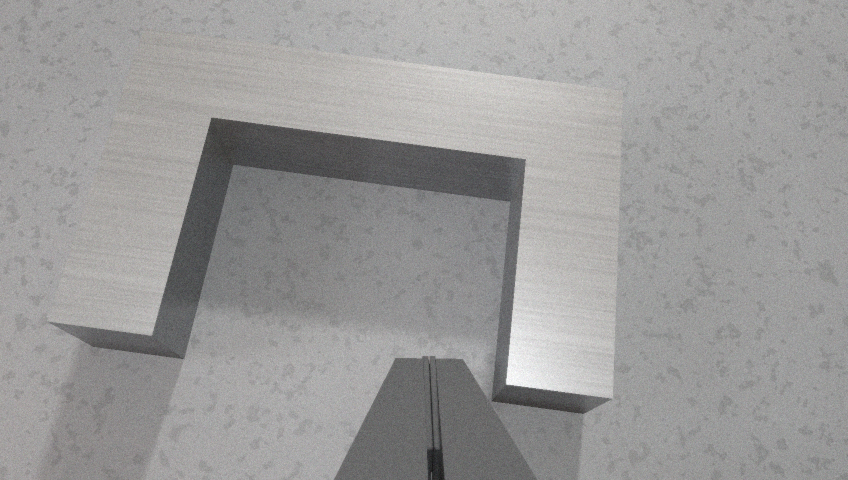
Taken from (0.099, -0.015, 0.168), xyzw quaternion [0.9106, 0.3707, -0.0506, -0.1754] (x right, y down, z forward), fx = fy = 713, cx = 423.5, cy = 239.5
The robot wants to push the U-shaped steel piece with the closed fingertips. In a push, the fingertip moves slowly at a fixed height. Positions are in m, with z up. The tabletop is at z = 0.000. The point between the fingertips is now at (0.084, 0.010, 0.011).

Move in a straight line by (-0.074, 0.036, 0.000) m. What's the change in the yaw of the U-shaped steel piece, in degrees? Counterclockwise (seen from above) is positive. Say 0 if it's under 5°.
0

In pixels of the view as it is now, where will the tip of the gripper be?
(318, 70)

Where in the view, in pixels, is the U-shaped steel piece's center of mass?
(365, 185)

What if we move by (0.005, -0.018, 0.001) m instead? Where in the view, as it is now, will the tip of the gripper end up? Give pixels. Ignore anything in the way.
(385, 446)
